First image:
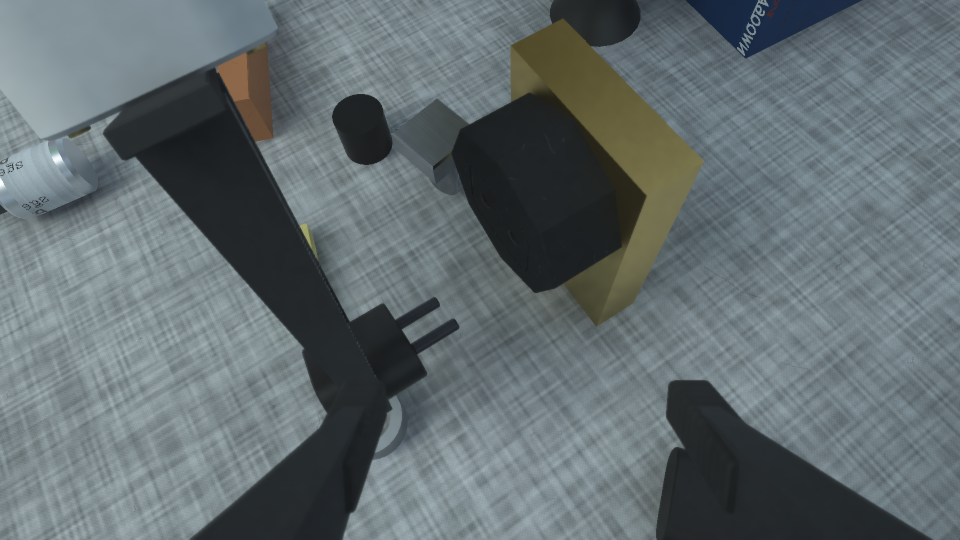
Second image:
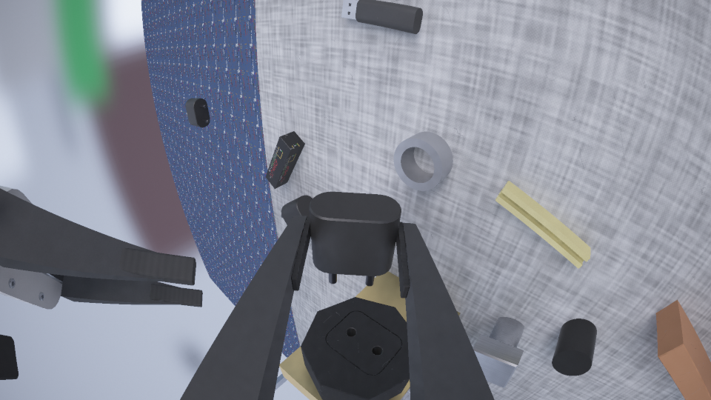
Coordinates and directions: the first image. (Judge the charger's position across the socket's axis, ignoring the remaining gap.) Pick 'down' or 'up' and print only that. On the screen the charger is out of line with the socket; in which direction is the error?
down

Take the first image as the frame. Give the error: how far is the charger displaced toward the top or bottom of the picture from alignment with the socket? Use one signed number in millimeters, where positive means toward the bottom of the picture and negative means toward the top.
+19 mm

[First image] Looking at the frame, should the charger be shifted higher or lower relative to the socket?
Higher
